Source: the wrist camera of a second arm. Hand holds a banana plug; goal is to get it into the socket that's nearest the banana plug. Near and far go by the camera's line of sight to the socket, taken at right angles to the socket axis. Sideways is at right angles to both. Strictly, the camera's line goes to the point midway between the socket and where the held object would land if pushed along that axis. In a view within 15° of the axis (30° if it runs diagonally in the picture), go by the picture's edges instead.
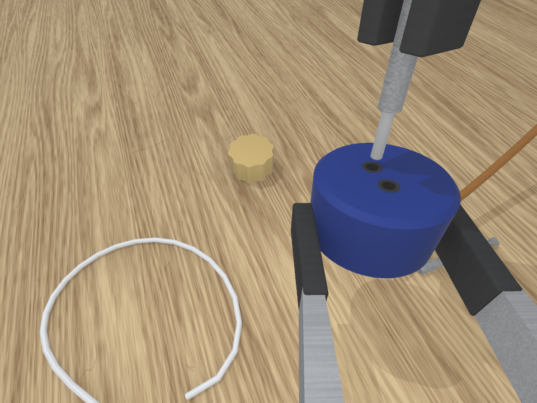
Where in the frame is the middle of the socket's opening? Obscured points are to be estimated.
(372, 167)
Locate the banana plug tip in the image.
(375, 158)
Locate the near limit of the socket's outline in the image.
(371, 170)
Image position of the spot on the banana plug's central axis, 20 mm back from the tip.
(391, 102)
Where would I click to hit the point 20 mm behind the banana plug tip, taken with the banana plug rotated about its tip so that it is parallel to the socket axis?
(391, 102)
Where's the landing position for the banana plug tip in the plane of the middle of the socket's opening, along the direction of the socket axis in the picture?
(374, 164)
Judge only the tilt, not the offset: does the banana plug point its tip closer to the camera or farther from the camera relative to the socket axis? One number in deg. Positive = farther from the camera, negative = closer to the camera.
0
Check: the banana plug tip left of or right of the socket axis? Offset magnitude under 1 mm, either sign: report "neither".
neither
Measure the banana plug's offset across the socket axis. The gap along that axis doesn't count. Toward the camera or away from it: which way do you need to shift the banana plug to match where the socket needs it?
Toward
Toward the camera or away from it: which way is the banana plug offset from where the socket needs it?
Away
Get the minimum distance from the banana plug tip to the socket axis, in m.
0.0020
